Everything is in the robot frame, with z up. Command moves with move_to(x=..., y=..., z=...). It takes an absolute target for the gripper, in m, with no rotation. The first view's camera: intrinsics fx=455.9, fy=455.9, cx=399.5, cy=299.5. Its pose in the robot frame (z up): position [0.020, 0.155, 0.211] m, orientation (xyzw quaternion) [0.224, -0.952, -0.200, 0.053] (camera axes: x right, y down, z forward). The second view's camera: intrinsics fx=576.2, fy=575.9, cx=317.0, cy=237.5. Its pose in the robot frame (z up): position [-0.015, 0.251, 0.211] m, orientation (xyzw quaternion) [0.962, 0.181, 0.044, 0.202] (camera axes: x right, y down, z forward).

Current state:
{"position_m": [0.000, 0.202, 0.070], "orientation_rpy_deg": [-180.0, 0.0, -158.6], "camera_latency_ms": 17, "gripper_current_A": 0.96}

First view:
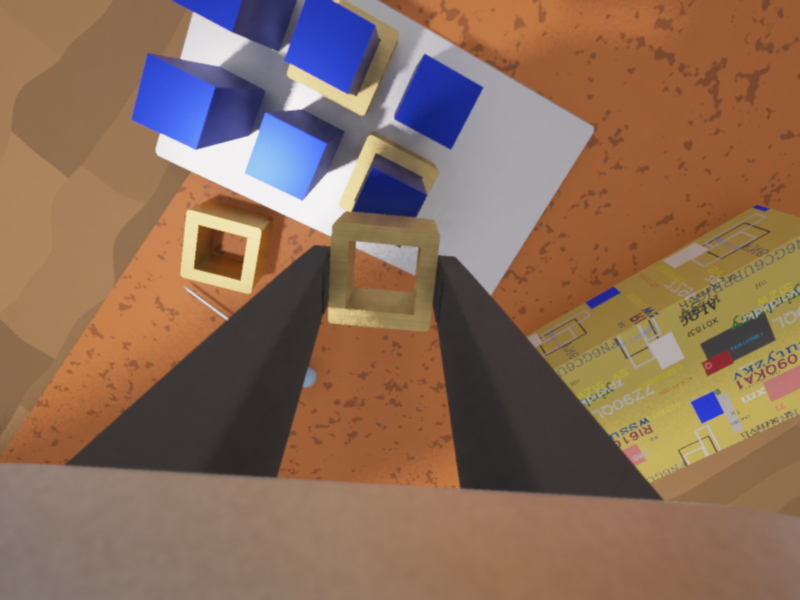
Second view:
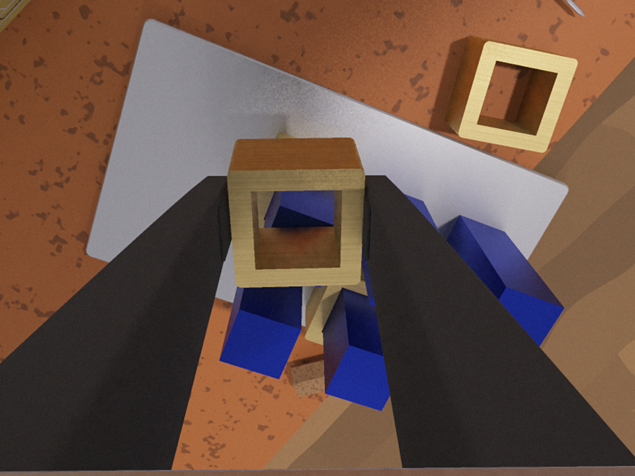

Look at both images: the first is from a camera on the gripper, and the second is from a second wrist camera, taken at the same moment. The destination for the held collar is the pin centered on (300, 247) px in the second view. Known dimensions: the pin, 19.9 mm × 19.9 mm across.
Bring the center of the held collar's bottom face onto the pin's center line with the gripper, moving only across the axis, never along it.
move_to(x=0.007, y=0.186, z=0.070)
